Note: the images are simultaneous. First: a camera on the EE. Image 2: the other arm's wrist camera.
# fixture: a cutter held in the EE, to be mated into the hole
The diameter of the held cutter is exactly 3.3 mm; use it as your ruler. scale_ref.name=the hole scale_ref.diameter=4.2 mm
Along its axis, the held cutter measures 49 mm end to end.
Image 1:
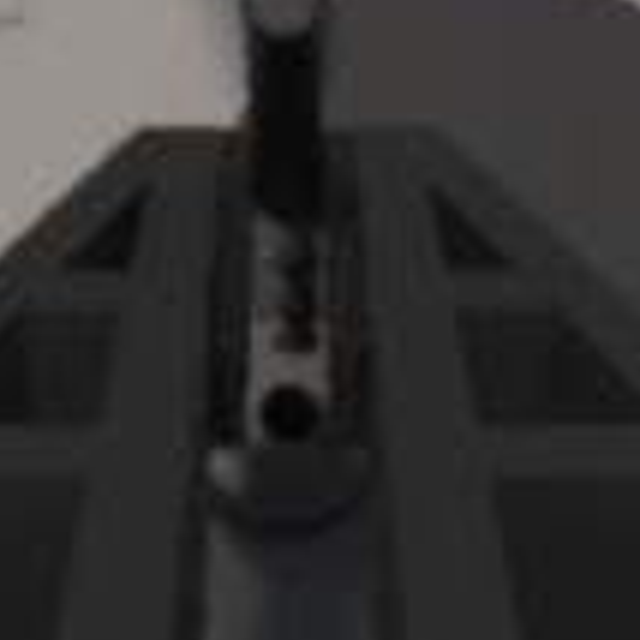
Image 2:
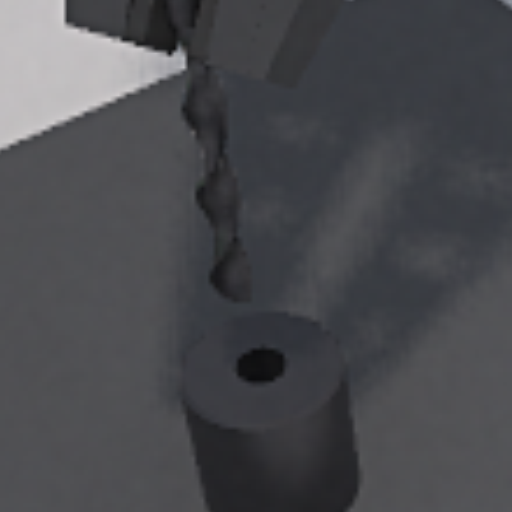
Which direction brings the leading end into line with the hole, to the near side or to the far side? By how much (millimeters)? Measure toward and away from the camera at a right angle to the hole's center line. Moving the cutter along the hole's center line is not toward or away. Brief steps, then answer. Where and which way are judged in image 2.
Image 2: leading end at [232, 293], hole at [261, 365]
Image 1: leading end at [293, 343], hole at [288, 412]
Let g be the gap along the axis, d the offset away from image 2's camera, and s the offset to the right in image 2
s ≈ -1.2 mm
In image 2 it looks 5.9 mm out along the axis: 0.71 g + 0.7 d = 5.9
In image 1 it looks 4.2 mm out along the axis: 0.21 g - 0.68 d - 0.7 s = 4.2
Solving: g = 10.1 mm, d = -1.8 mm
Final answer: Far side, 1.8 mm
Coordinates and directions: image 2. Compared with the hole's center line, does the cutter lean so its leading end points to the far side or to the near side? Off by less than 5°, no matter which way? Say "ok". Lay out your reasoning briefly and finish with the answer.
If it were straight, the cutter would be seen about 48° from end-on
It's seen about 45° from end-on
Its top leans 48 - 45 = 3° to the near side, so its leading end points to the far side
Final answer: ok
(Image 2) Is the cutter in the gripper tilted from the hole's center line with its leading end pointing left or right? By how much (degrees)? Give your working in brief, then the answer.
Leading end at [232, 293]
20 mm back along its center line: [202, 95]
If it were straight, that would be at [194, 87]
The difference has a component of 6.7 px right
At about 14.4 px/mm, that's 6.7 / 14.4 = 0.5 mm
Its top leans asin(0.5 / 20) = 1° that way, so its leading end points left
Final answer: Left, 1°
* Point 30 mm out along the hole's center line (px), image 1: [311, 294]
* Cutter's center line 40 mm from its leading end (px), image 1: [285, 91]
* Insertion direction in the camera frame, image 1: [-0.04, 0.31, 0.95]
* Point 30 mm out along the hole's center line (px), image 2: [208, 71]
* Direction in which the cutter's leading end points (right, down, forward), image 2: [-0.04, 0.67, 0.74]
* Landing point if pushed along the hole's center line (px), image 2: [249, 384]
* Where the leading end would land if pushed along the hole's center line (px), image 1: [286, 380]
